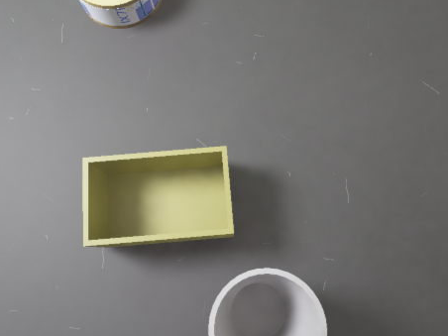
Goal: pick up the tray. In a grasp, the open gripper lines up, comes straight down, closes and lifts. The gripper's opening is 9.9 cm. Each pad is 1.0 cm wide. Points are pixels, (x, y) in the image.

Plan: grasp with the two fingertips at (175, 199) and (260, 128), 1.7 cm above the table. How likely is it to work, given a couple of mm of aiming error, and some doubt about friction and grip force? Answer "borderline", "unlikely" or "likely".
likely
